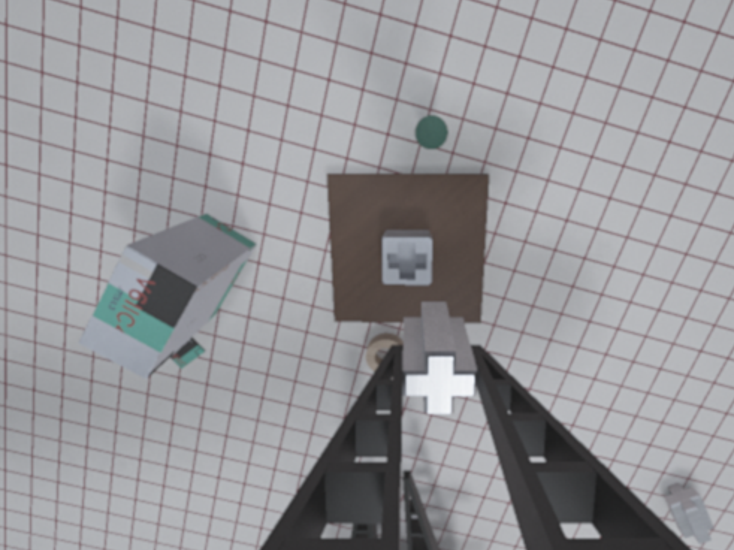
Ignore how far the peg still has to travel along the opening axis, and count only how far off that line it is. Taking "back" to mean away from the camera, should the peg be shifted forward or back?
back
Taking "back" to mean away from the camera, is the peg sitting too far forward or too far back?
too far forward
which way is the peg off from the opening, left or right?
right
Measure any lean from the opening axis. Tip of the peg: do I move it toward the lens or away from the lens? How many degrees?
Away from the lens, 2°
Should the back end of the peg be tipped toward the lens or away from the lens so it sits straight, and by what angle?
Toward the lens, 2°
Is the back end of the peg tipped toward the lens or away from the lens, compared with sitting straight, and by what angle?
Away from the lens, 2°
